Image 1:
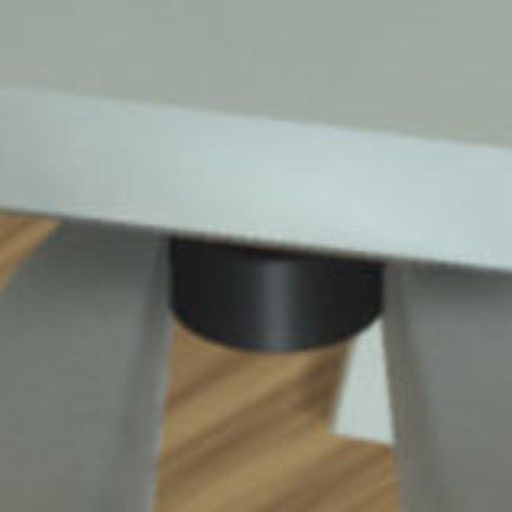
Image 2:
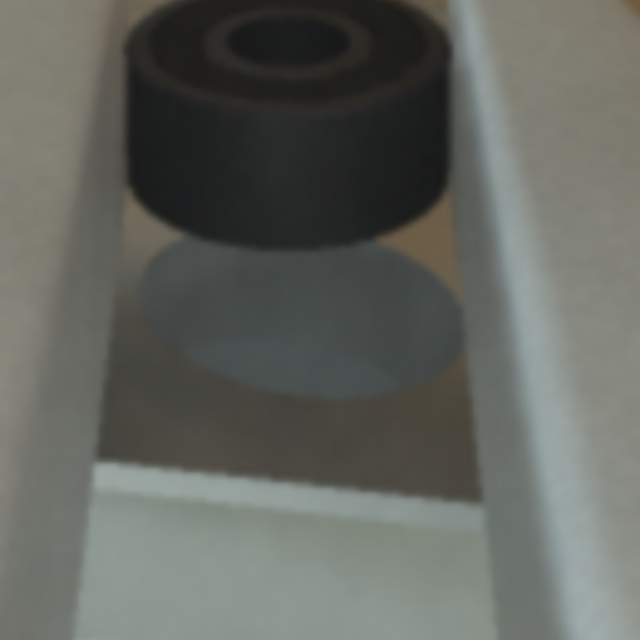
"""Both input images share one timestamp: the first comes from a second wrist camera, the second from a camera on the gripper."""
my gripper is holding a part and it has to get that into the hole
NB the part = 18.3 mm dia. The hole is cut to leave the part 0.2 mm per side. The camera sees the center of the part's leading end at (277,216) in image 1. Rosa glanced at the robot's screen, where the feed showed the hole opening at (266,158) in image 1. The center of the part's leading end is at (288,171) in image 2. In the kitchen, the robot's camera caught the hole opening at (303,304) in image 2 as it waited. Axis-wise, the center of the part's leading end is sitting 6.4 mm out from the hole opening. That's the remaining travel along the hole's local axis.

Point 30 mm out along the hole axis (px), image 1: (221,481)
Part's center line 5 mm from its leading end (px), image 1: (277,271)
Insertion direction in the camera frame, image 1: [0.13, -0.94, -0.32]
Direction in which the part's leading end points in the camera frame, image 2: [0.00, 0.95, 0.33]
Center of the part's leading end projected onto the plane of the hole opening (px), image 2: (273,269)
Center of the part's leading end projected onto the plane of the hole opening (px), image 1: (287,145)
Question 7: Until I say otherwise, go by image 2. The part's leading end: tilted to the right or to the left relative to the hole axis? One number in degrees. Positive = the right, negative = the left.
8
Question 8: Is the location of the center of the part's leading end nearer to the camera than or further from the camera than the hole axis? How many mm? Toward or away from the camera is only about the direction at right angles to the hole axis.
3.3 mm further
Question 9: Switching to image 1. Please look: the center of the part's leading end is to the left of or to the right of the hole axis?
Right
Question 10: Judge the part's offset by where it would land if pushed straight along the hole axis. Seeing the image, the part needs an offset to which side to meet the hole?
The left
